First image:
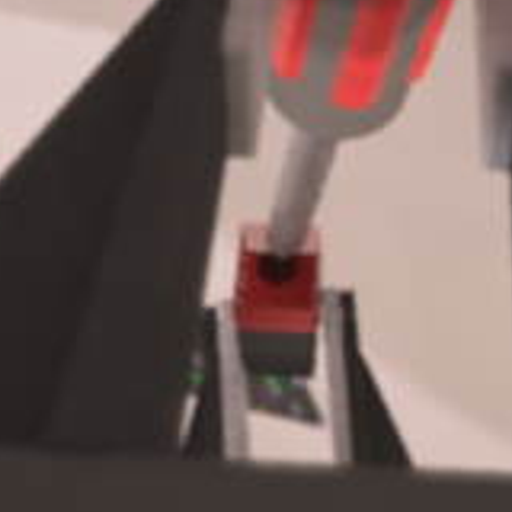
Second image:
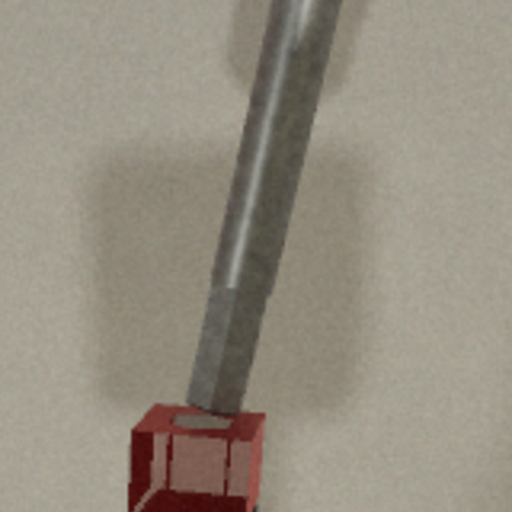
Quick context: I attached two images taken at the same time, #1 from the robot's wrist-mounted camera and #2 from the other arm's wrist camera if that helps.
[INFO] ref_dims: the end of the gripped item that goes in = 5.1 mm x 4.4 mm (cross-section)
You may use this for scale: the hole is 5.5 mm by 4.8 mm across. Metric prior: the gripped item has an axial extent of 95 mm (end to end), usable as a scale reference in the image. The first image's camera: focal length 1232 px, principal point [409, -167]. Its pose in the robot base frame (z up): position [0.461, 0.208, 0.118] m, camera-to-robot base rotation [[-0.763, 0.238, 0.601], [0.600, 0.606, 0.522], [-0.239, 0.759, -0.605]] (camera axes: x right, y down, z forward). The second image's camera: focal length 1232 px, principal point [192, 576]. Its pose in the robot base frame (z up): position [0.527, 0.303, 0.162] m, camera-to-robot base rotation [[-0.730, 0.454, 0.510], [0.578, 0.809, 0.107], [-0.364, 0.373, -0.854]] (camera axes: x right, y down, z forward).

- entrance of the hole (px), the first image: [277, 264]
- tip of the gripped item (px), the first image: [284, 238]
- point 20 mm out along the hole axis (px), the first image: [271, 186]
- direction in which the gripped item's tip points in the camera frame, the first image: [-0.21, 0.67, 0.71]
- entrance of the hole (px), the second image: [200, 421]
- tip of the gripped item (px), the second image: [213, 408]
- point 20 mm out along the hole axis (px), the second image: [216, 158]
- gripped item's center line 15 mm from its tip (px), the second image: [255, 223]
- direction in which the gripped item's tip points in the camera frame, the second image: [-0.22, 0.92, 0.34]
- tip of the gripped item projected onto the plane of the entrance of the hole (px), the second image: [213, 414]
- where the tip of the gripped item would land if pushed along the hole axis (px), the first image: [284, 240]
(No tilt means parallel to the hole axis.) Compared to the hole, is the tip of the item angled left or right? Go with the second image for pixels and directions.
Left.
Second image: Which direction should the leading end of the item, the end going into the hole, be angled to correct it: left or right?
right
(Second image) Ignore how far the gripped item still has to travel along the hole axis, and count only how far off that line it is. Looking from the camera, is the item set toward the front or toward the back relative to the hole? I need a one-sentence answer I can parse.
It is set toward the back.
